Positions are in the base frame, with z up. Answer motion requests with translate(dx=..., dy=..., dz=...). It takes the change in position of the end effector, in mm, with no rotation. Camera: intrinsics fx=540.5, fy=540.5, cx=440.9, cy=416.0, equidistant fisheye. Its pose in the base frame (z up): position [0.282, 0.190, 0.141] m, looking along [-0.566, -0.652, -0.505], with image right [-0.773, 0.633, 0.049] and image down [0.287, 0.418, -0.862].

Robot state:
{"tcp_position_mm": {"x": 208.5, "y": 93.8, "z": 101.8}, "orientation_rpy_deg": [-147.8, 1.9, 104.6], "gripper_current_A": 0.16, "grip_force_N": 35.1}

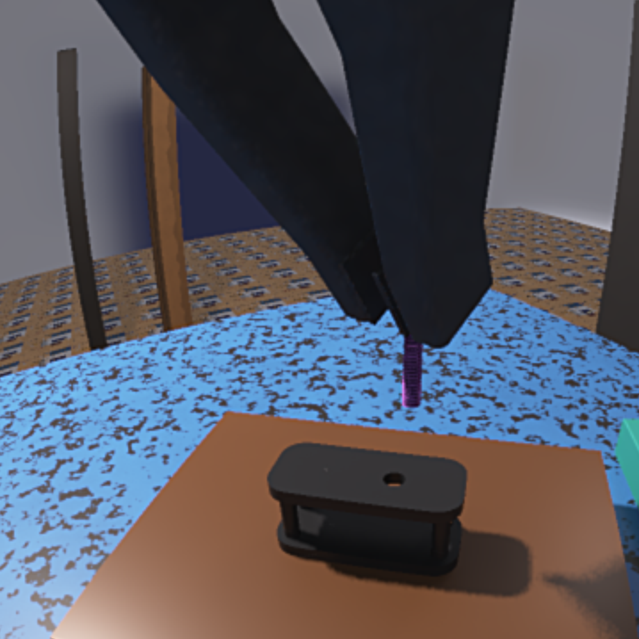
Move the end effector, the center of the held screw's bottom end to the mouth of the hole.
translate(dx=3.5, dy=-2.4, dz=-23.6)

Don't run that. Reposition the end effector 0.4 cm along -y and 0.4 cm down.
translate(dx=0.0, dy=-4.0, dz=-4.0)
